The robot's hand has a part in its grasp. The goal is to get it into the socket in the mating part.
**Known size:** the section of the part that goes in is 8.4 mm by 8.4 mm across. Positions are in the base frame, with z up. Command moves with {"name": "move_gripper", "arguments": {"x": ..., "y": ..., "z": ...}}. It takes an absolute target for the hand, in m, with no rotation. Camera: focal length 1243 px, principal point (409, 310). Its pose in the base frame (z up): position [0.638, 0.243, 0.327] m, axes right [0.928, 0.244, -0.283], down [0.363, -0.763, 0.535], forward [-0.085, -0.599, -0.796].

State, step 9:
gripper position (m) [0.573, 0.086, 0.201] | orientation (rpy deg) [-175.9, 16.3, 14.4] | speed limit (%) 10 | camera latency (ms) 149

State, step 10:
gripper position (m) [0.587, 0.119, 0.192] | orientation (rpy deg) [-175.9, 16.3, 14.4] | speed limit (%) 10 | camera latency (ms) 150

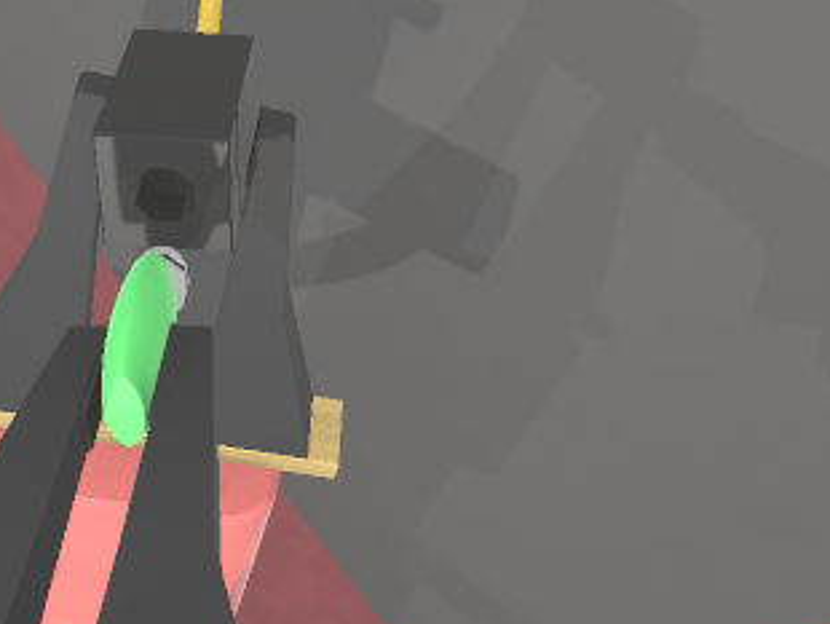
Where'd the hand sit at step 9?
[0.573, 0.086, 0.201]
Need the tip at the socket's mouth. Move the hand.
{"name": "move_gripper", "arguments": {"x": 0.585, "y": 0.129, "z": 0.190}}
